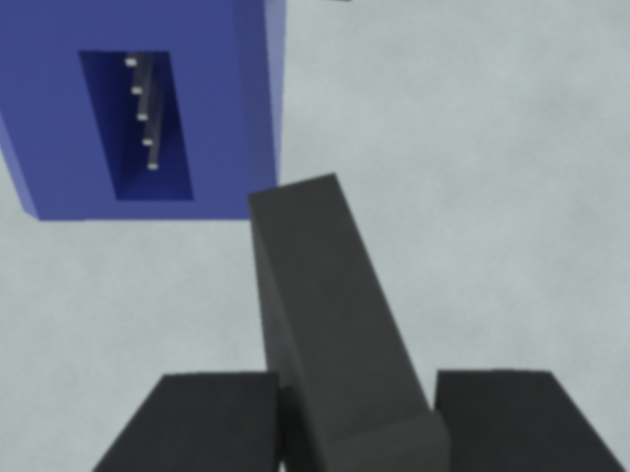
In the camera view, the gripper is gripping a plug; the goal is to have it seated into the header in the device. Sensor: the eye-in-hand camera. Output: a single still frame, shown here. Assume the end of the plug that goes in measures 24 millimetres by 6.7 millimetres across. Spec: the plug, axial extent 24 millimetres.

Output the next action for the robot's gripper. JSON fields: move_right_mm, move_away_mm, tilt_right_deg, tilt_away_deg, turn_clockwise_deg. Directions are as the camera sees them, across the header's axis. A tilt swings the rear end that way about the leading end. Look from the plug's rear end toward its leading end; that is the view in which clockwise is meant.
{"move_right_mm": -13.7, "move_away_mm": 2.4, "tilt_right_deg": -15, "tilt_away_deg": 16, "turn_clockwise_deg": 0}
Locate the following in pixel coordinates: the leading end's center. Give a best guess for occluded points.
(298, 284)
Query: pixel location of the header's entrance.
(140, 132)
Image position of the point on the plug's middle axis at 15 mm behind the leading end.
(354, 447)
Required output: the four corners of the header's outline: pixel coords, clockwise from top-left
(77, 50), (169, 50), (194, 201), (116, 201)
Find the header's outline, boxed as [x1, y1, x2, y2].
[77, 50, 194, 201]
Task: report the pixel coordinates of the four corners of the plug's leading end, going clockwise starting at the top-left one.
(245, 191), (334, 169), (344, 364), (267, 386)
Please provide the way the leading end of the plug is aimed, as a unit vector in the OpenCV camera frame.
[-0.32, -0.57, 0.75]
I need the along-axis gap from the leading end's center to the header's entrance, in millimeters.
14.6 mm
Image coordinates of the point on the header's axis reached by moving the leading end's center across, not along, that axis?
(122, 290)
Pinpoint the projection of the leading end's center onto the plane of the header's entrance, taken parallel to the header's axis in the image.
(303, 126)
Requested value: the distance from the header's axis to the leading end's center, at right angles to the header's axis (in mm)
13.9 mm
